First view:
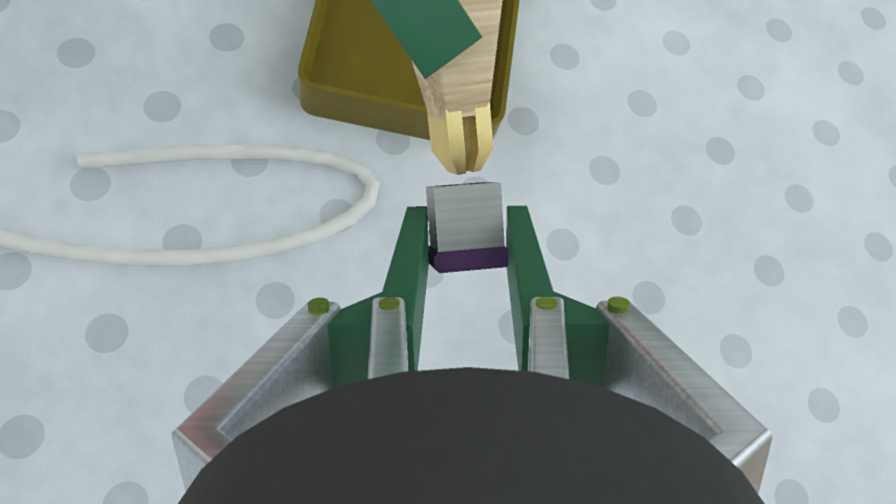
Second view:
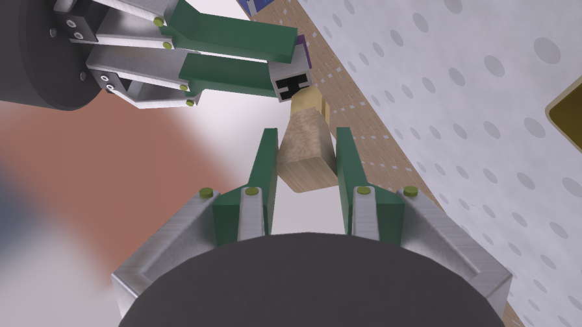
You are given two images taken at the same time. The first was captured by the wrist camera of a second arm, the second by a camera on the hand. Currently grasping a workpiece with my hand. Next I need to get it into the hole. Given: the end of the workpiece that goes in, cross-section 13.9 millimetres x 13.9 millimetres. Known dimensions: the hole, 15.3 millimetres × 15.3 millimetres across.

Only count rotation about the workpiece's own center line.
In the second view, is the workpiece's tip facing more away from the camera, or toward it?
Away

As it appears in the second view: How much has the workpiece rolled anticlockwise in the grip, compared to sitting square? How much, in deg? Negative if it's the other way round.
25.1
